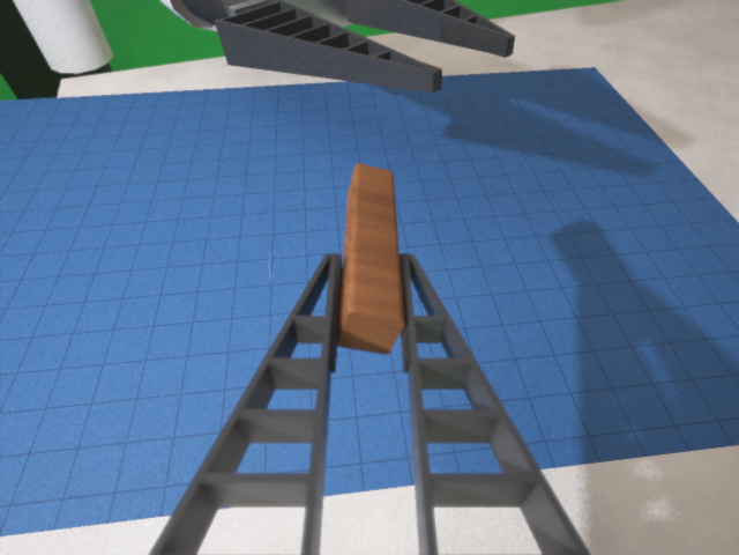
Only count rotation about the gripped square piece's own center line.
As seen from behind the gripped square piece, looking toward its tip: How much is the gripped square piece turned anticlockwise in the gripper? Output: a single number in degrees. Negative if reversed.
-15
